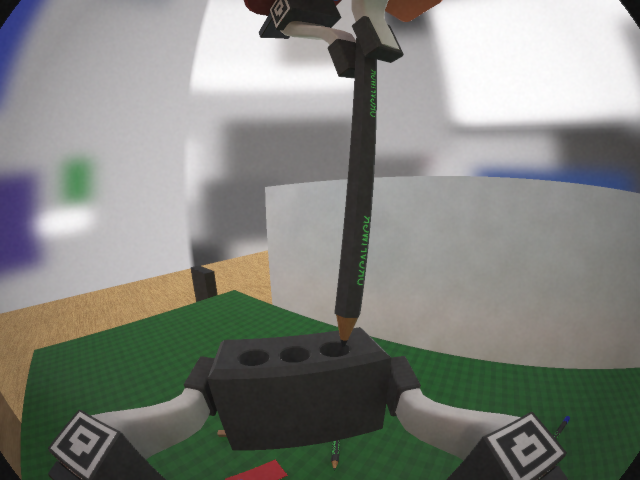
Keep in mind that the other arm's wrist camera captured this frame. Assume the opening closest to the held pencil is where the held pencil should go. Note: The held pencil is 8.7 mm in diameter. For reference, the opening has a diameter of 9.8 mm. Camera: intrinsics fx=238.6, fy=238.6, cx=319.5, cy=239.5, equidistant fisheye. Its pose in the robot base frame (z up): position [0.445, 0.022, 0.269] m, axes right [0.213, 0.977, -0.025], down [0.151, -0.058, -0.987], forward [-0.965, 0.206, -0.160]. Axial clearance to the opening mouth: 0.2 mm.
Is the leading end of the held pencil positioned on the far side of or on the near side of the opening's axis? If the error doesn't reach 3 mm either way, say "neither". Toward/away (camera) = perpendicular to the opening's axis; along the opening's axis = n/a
neither
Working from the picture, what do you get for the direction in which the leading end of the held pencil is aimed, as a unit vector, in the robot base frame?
[0.12, -0.15, -0.98]
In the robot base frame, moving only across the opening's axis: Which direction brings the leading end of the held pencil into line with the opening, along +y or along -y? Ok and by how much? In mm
-y, 2.8 mm
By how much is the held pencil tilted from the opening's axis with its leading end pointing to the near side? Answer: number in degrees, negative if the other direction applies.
3
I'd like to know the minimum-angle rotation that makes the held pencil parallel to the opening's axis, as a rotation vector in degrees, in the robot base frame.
[8, 1, 1]
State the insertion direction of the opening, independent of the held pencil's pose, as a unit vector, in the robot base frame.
[0.10, -0.01, -0.99]
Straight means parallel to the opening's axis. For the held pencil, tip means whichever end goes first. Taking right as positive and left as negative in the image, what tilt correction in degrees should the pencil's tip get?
7°
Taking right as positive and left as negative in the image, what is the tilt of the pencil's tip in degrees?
-7°
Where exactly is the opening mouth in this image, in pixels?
[334, 348]
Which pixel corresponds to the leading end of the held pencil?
[343, 346]
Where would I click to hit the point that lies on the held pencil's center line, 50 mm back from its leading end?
[360, 189]
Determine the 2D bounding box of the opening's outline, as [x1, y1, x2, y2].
[319, 341, 350, 356]
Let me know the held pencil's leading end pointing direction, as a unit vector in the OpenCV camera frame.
[-0.10, 1.00, 0.01]
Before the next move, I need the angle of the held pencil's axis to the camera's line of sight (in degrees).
64 deg
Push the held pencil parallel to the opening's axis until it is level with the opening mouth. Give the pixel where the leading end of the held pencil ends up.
[343, 347]
